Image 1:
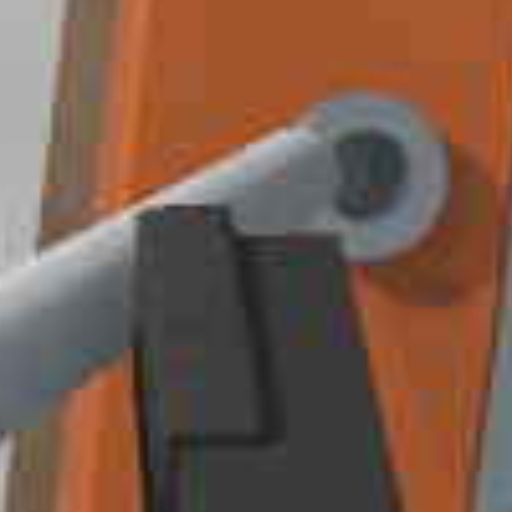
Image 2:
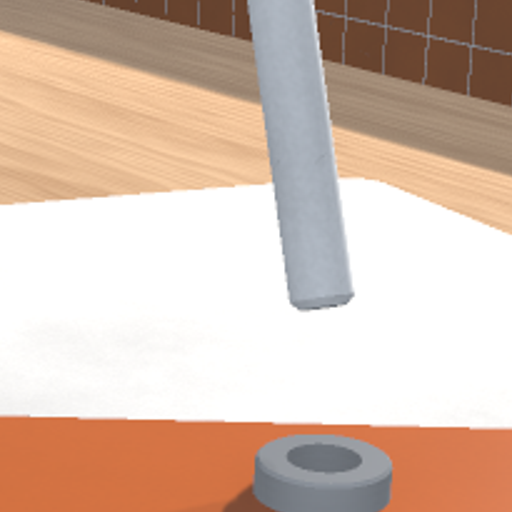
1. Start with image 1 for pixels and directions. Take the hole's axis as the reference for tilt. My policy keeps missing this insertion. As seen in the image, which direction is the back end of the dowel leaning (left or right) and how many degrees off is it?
Left, 22 degrees
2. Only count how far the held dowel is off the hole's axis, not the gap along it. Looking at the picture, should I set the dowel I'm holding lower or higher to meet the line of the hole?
lower
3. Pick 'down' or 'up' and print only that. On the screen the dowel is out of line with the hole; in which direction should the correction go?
down
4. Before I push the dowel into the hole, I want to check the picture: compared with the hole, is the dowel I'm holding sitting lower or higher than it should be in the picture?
higher
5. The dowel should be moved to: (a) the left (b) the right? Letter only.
b
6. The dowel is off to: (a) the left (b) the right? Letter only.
a
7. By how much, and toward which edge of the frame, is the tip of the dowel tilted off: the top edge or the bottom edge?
7° toward the top edge
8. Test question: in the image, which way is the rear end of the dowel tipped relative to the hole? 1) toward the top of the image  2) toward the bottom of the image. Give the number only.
2
